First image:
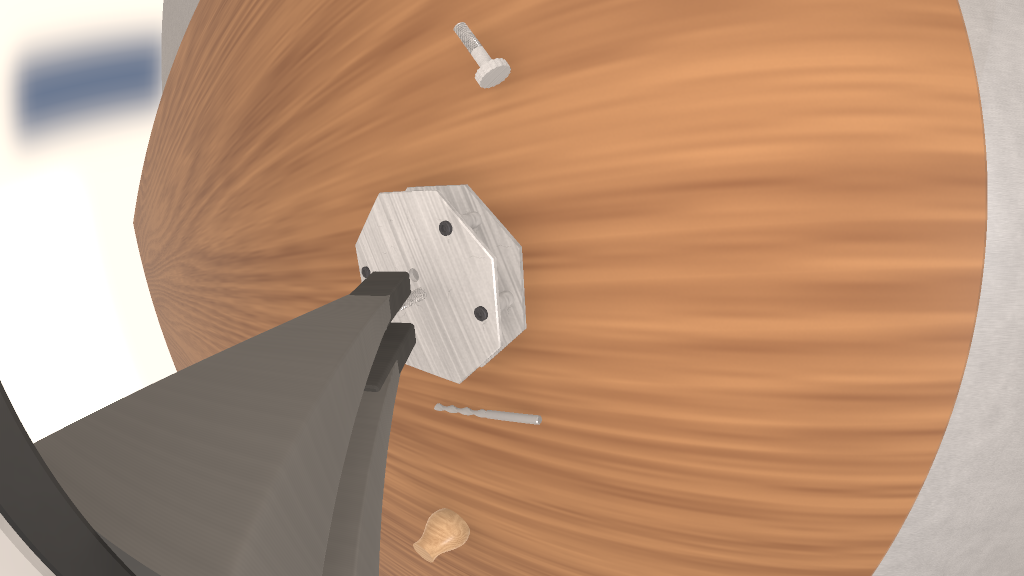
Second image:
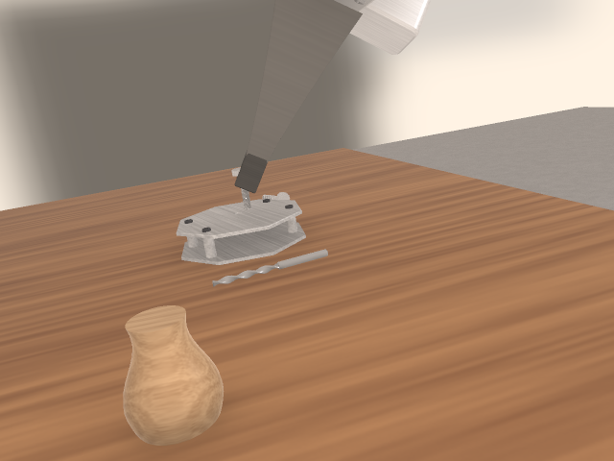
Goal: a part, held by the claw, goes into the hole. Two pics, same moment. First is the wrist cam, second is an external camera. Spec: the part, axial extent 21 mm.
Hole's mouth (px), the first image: x=413, y=275
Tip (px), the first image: x=422, y=293
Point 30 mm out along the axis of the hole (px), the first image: x=334, y=307
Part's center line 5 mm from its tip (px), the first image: x=410, y=298
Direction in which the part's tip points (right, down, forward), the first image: [0.54, -0.33, 0.77]
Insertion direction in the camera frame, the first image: [0.55, -0.31, 0.78]
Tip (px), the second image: x=247, y=208
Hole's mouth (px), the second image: x=238, y=213
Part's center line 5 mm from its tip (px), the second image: x=246, y=199
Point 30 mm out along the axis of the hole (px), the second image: x=227, y=156
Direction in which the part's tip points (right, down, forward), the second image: [0.13, 0.95, 0.29]
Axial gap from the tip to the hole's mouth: 2.4 mm
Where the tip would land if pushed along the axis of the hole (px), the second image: x=248, y=213
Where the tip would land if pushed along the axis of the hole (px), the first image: x=427, y=290
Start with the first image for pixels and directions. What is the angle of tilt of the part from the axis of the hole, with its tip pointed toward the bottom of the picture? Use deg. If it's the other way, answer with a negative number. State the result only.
-1
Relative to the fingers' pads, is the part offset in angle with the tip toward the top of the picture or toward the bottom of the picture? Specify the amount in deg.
1 degree up
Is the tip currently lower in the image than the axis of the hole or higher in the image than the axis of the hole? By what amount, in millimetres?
6.1 mm lower
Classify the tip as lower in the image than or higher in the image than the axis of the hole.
Lower
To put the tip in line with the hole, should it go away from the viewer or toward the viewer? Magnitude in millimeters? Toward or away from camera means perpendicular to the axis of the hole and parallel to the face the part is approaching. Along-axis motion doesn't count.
3.4 mm away
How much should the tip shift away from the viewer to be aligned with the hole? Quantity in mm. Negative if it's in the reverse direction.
3.4
